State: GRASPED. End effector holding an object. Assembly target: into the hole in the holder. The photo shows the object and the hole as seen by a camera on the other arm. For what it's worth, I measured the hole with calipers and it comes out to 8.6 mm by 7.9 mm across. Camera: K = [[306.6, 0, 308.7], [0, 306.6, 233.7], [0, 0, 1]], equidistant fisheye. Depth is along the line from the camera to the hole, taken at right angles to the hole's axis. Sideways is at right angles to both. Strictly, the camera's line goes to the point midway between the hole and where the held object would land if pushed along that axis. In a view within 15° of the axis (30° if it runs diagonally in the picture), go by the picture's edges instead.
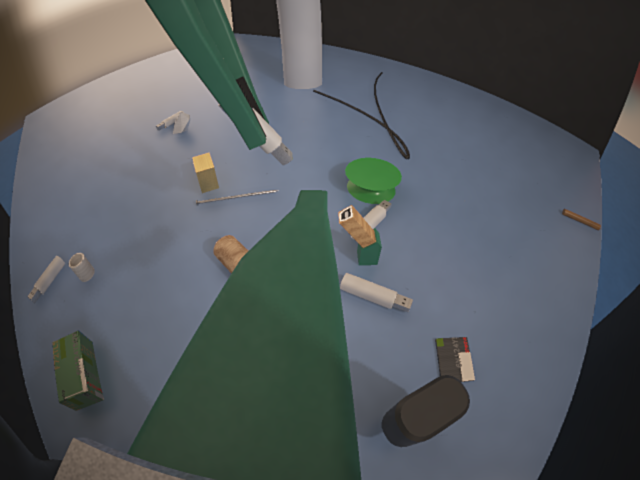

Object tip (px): (288, 160)
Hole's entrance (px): (345, 214)
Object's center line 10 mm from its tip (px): (276, 148)
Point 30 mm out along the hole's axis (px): (319, 185)
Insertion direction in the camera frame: [0.61, 0.55, 0.56]
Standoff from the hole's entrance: 56.0 mm
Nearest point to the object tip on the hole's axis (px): (292, 157)
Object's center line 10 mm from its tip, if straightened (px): (276, 148)
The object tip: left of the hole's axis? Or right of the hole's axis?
Left
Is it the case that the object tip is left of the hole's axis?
Yes
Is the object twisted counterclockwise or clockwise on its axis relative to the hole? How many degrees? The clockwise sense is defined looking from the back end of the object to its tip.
Unclear from this view: somewhere between 8.0 degrees clockwise and 26.0 degrees counterclockwise. I'd look again from closer, or from another side.
